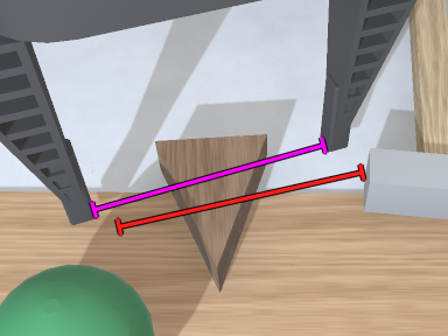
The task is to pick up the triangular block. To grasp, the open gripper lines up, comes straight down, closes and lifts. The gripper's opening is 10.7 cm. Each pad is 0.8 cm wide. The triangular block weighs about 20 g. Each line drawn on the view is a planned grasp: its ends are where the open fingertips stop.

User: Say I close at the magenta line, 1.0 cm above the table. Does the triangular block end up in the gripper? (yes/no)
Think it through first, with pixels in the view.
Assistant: Open fingertips: [94, 209] and [323, 145]
Way in: clear.
The fingers overlap it by 0.9 cm from their tips.
Width at the pads: 4.3 cm
Once gripped, the pads press on it about 20° from head-on.
Weight: about 20 g
Center of mass: [214, 190], 0.9 cm horizontally from the middle of where it's gripped
The pads can hold that.
Answer: yes
